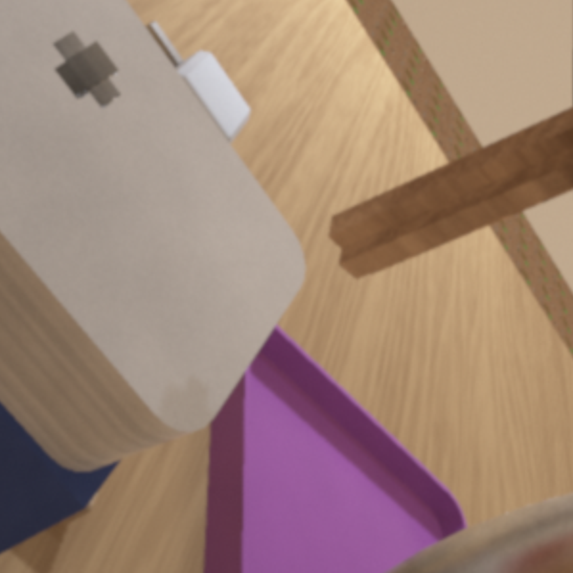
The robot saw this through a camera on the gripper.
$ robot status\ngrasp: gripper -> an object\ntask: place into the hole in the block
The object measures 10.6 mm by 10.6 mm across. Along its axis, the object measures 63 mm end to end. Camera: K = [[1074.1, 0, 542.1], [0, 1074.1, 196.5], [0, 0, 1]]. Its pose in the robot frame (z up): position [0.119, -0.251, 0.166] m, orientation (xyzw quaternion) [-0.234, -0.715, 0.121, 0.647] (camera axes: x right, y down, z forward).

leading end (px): [348, 247]
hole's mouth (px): [87, 69]
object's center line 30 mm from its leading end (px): [510, 176]
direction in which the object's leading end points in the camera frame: [-0.85, 0.36, 0.37]
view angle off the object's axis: 58°
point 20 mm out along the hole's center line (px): [180, 15]
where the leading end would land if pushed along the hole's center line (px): [227, 300]
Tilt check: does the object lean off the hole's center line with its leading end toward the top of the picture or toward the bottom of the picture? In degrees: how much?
0°
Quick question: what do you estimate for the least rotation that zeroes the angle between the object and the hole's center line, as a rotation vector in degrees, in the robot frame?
[0, 0, 0]
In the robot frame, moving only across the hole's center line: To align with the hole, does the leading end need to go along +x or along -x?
+x
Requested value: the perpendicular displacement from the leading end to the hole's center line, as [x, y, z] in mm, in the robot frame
[2.8, -42.5, 1.9]
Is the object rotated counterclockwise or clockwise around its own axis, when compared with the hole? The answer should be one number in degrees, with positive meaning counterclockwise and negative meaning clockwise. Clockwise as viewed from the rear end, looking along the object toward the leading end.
20
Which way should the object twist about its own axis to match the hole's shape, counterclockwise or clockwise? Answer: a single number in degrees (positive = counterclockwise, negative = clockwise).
-20
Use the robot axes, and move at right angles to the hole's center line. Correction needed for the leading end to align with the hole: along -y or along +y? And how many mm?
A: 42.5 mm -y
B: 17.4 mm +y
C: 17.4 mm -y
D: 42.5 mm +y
A
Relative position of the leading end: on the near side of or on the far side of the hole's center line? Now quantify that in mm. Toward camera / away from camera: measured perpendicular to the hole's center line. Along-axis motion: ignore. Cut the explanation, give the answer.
far side, 1.6 mm
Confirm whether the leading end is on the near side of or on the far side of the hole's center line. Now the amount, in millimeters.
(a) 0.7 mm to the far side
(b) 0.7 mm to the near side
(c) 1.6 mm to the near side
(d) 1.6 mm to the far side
d
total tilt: 0°
